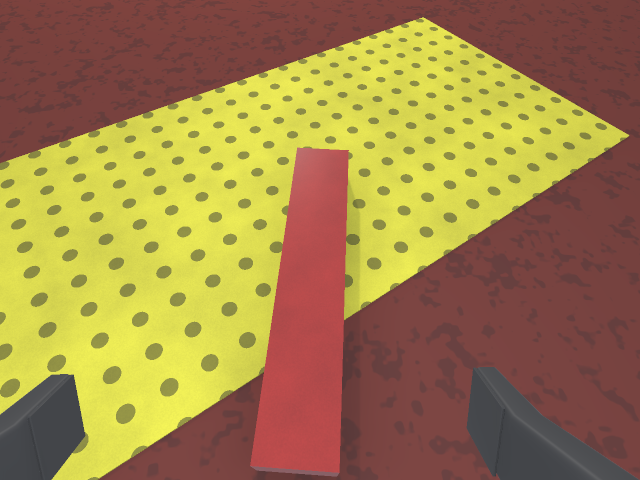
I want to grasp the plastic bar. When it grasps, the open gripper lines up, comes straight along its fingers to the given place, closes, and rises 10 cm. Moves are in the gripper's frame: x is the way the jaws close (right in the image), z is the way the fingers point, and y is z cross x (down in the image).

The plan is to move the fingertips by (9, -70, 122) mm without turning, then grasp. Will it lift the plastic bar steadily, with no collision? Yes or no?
No
